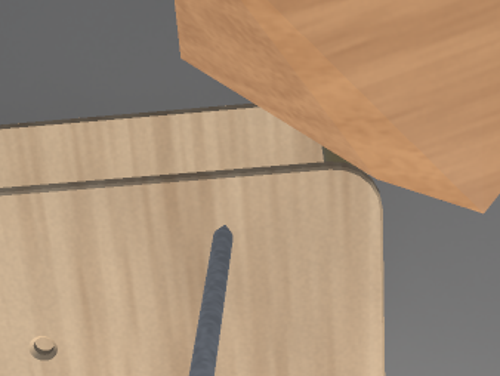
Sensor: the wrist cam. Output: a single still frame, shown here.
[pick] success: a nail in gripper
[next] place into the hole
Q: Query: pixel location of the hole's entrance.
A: (43, 348)
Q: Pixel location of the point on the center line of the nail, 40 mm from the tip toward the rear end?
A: (205, 350)
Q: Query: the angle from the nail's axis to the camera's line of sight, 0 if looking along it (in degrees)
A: 22°
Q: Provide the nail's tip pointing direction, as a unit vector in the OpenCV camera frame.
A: [0.10, -0.49, 0.87]
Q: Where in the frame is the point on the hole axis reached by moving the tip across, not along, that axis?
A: (37, 372)
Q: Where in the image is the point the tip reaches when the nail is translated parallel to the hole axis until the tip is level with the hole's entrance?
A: (225, 204)
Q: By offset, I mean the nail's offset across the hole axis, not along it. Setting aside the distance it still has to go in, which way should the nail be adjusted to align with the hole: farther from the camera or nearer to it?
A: Farther
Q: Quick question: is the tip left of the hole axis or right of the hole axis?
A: right
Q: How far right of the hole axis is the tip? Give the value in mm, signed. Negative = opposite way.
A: 25.1
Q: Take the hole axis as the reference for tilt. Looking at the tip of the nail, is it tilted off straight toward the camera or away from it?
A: Away
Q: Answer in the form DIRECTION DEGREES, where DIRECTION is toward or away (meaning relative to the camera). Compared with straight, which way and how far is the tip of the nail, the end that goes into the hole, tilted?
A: away 3
